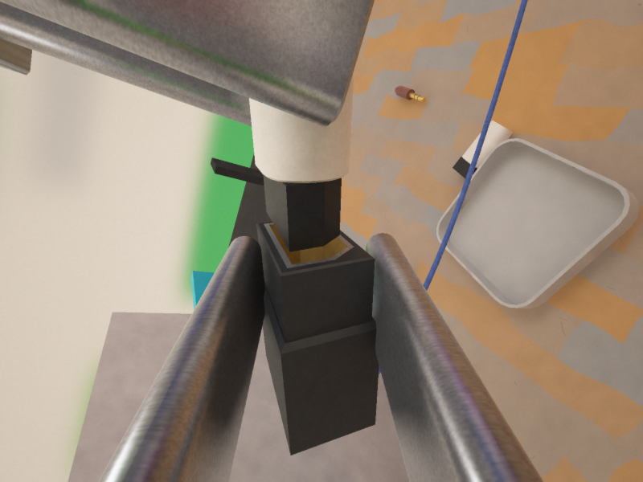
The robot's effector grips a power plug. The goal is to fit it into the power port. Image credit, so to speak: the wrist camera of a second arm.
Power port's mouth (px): (306, 237)
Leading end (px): (301, 226)
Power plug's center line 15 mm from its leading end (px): (300, 162)
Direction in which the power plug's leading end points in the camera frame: [0.00, 0.90, 0.44]
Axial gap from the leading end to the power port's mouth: 1 mm
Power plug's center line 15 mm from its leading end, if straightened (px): (298, 161)
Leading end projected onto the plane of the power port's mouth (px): (302, 230)
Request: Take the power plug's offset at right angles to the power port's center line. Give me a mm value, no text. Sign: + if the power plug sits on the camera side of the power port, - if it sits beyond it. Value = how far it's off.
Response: -5
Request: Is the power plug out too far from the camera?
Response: Yes
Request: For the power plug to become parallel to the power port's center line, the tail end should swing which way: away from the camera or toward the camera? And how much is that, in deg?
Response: 4 degrees away
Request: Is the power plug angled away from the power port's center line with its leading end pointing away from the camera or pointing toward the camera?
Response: Away
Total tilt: 4 degrees
